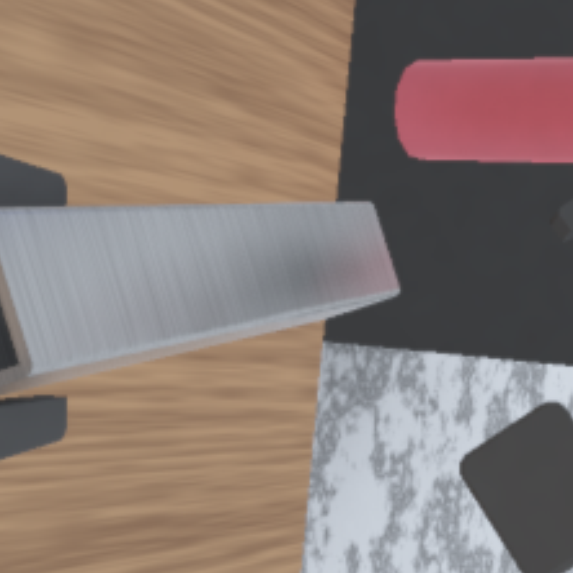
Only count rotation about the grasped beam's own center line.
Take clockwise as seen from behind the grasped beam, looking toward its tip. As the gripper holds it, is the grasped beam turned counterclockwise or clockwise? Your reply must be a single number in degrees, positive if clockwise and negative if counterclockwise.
-16.8

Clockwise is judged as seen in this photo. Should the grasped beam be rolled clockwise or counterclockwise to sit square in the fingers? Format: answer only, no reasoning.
clockwise

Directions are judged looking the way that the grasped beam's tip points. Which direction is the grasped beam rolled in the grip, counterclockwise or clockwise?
counterclockwise

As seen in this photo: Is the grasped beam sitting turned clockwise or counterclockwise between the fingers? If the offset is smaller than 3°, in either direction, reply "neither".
counterclockwise
